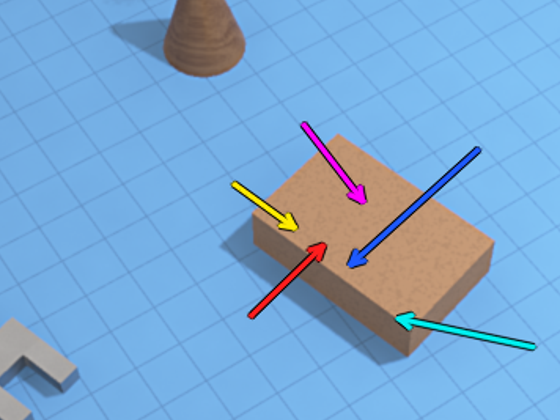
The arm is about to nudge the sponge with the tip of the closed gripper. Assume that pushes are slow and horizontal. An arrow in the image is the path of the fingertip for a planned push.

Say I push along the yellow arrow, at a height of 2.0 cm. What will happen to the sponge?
It slides, and turns counterclockwise by about 15° (seen from above).
